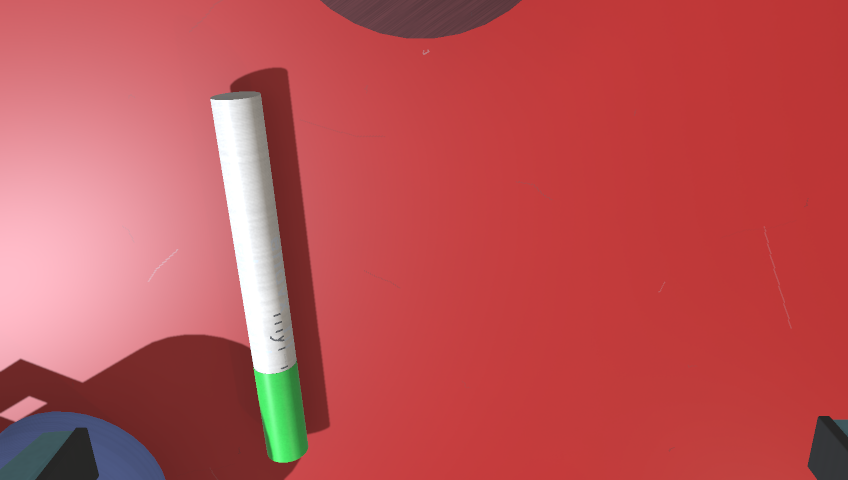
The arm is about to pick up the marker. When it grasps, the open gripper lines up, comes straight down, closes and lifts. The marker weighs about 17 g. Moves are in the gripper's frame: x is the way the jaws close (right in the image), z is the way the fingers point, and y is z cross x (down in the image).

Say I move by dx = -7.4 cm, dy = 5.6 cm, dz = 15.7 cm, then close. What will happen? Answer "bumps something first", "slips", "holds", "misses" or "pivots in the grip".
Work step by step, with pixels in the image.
Open fingertips: (123, 301) and (362, 296)
Their height above the table: 0.5 cm
Way in: clear.
The fingers overlap it by 1.1 cm from their tips.
Width at the pads: 1.5 cm
Once gripped, the pads press on it head-on.
Weight: about 17 g
Center of mass: (264, 291), 0.4 cm horizontally from the middle of where it's gripped
The pads can hold that.
Answer: holds

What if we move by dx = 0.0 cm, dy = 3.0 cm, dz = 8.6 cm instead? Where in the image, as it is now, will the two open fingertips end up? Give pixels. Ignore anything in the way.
(272, 327) and (619, 320)

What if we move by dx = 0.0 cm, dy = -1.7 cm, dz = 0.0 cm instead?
(64, 329) and (837, 314)
